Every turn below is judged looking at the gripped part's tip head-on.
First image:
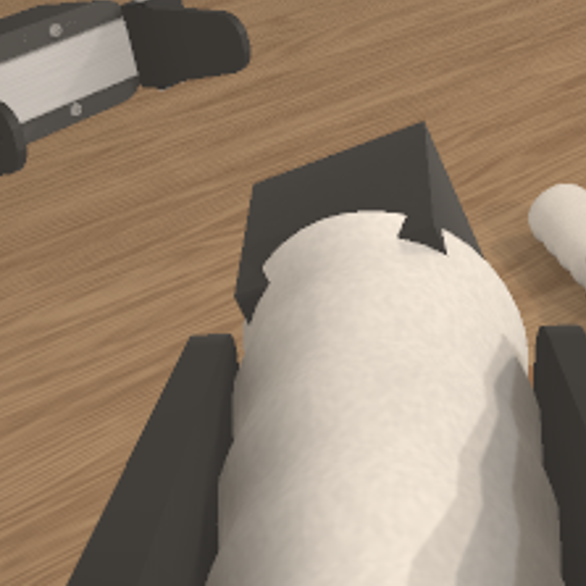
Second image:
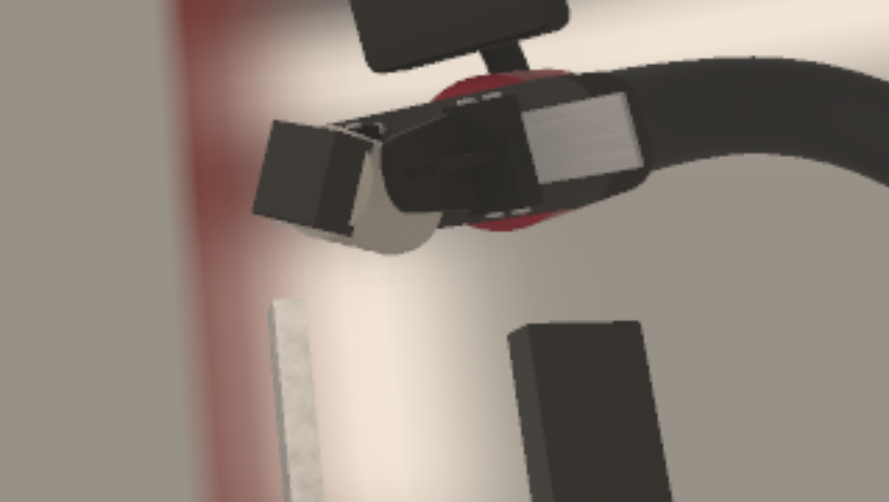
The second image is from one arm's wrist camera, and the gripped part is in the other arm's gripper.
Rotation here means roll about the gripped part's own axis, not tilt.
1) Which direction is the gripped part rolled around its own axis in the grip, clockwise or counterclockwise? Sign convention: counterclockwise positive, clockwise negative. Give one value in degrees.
-21
